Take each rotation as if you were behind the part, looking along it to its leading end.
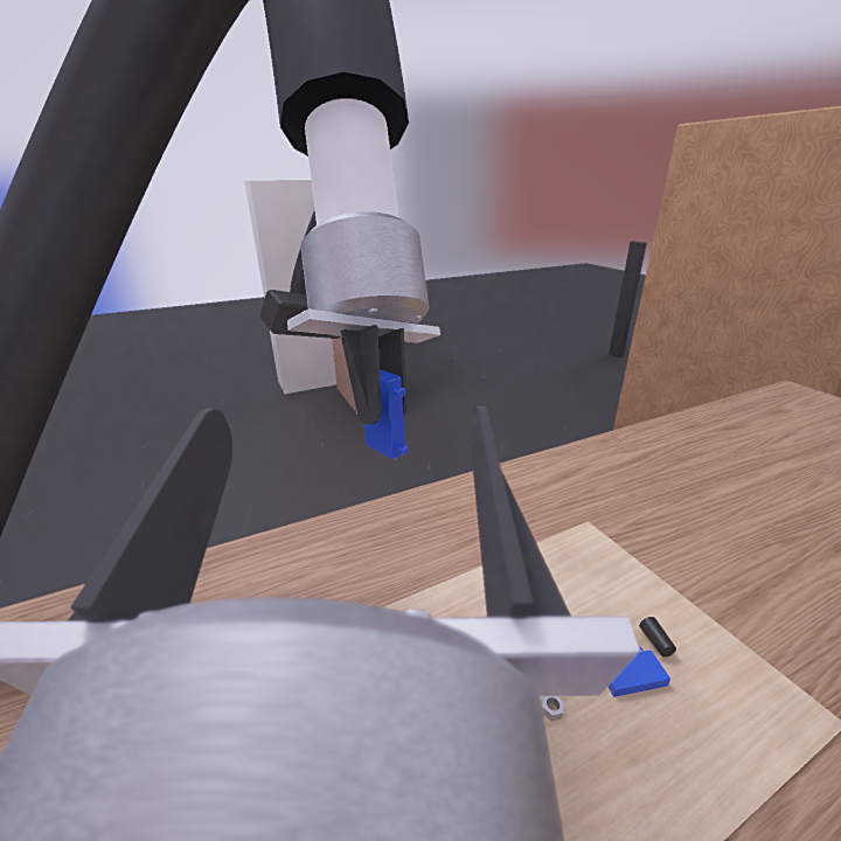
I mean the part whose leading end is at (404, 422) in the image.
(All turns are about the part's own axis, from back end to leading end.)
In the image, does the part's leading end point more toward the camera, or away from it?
Toward
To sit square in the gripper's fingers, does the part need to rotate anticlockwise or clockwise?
Anticlockwise
